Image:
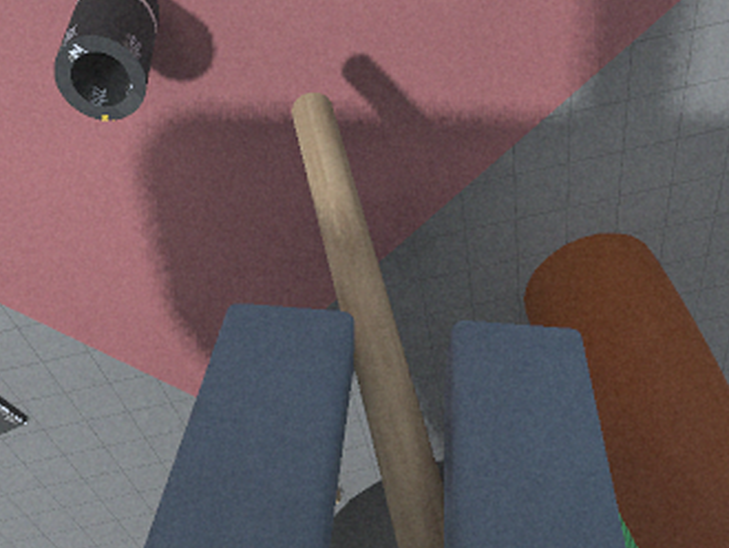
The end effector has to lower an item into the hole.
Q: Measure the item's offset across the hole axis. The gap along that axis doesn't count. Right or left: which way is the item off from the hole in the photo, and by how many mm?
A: Right, 26.8 mm
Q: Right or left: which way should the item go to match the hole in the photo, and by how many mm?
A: Left, 26.8 mm
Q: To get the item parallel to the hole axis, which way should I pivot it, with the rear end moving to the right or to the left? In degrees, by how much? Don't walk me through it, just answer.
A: Left, 7 deg
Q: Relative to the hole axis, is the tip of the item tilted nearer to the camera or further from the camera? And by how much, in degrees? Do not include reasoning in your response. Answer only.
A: Nearer, 10 deg
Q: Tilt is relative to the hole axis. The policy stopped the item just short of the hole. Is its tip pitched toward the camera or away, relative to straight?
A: Its tip is pitched toward the camera.
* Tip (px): (312, 109)
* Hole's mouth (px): (100, 79)
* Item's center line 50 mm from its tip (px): (401, 443)
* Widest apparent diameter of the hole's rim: 63 px
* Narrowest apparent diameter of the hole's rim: 51 px
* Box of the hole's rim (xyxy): [70, 51, 130, 106]
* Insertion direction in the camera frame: [-0.12, -0.72, 0.69]
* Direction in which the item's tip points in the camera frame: [-0.21, -0.82, 0.53]
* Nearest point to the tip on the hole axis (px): (97, 90)
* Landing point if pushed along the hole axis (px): (310, 99)
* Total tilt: 12 deg
